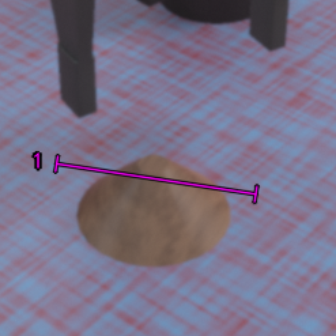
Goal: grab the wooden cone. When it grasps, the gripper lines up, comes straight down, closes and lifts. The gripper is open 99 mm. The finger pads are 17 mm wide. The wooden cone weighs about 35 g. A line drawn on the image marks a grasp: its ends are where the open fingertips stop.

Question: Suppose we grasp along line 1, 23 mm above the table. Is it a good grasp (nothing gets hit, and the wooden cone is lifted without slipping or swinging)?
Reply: No.
